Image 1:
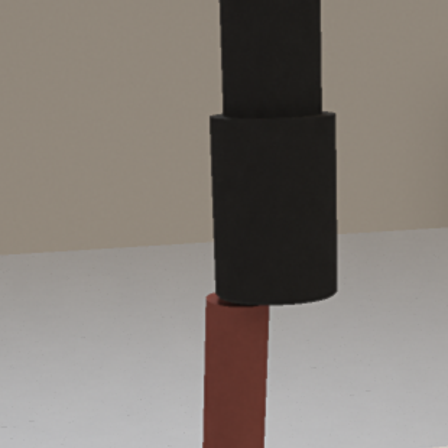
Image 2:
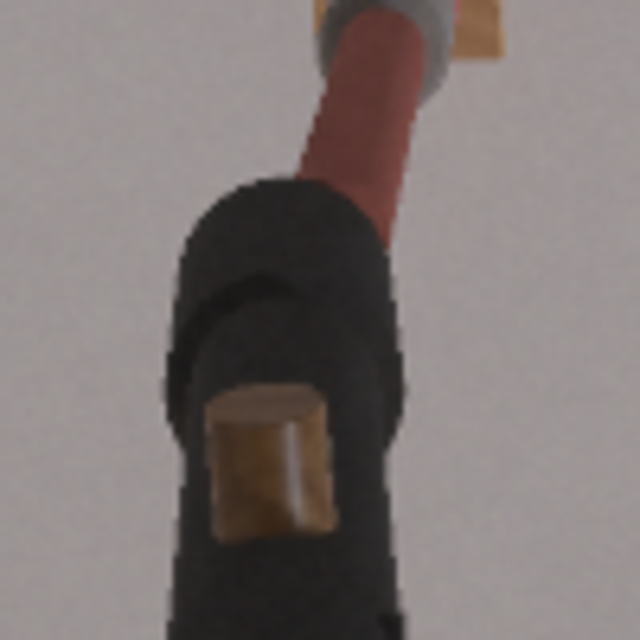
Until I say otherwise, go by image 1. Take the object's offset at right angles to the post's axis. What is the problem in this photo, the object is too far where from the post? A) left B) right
B

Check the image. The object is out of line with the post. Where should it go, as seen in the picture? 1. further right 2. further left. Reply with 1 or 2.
2

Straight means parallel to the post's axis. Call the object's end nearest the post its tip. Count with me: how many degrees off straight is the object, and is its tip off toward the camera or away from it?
4 degrees, toward the camera.

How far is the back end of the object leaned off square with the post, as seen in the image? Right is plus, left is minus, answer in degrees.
-3°
